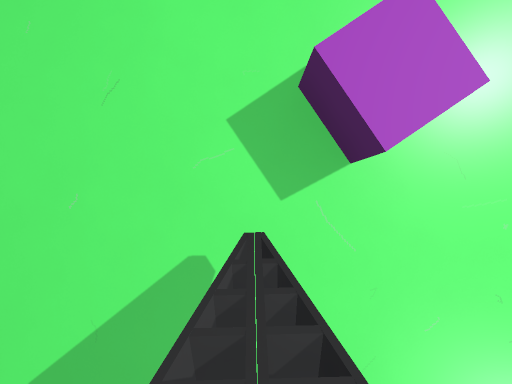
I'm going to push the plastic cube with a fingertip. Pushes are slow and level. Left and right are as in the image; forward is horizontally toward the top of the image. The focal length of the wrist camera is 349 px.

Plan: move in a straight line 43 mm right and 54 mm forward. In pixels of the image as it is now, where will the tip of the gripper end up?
(362, 106)

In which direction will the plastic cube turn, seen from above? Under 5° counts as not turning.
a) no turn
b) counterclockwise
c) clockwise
a
